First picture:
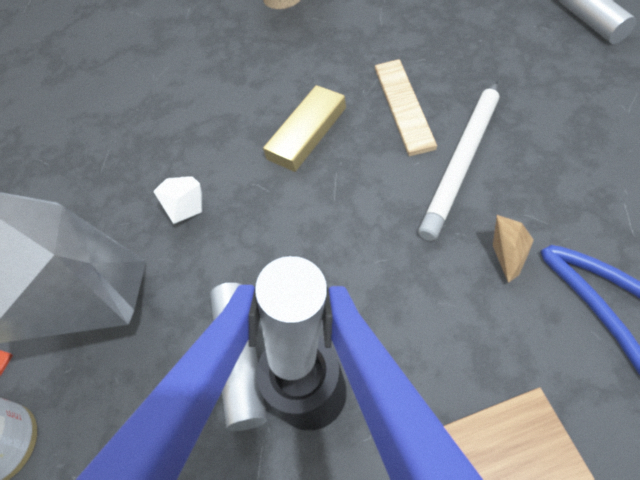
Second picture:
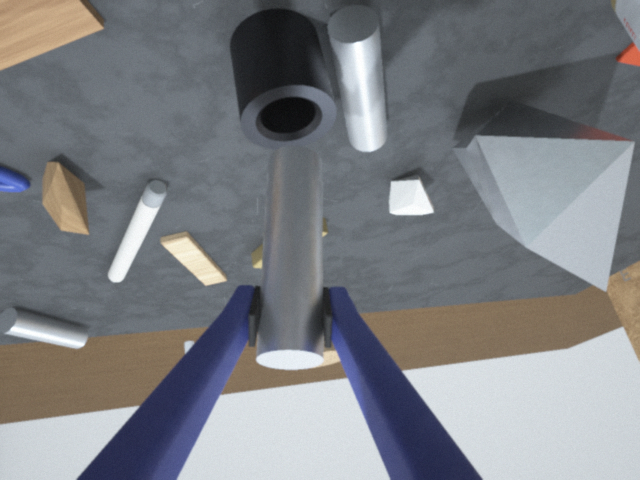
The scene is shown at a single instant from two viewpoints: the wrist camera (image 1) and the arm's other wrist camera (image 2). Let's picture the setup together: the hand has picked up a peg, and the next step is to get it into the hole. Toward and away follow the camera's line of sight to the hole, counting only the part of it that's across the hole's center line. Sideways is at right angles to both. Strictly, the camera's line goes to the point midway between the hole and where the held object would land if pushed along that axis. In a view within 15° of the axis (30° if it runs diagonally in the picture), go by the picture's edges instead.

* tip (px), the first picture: (291, 355)
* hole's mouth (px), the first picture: (297, 370)
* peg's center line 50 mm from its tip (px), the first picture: (291, 308)
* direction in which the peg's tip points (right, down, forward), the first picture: [-0.05, 0.46, 0.89]
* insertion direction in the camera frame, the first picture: [0.13, 0.51, 0.85]
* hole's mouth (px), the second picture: (289, 120)
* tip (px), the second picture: (295, 163)
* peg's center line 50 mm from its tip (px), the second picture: (291, 306)
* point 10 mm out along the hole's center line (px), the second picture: (293, 143)
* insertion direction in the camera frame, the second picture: [-0.18, -0.89, 0.43]
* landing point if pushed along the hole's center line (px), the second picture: (286, 121)
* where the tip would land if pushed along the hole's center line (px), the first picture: (299, 369)
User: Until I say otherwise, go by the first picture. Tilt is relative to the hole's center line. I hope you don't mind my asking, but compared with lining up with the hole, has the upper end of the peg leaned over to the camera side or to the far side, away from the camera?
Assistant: Camera side
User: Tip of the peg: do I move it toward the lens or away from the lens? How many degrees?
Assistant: Toward the lens, 8°
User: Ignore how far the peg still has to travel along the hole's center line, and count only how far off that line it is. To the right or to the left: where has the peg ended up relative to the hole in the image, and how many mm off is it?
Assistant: To the right, 0.8 mm
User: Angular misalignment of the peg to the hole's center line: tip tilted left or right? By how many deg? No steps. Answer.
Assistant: left, 7°
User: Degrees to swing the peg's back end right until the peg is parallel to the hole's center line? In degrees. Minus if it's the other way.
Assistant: -7
